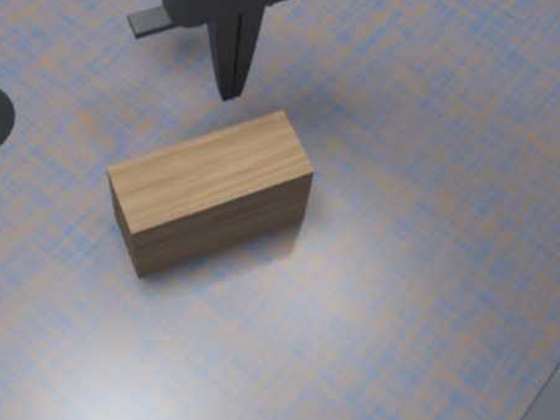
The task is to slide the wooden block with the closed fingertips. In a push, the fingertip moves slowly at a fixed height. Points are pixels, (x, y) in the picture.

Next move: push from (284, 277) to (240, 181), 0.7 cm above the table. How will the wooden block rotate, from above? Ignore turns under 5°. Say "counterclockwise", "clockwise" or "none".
counterclockwise
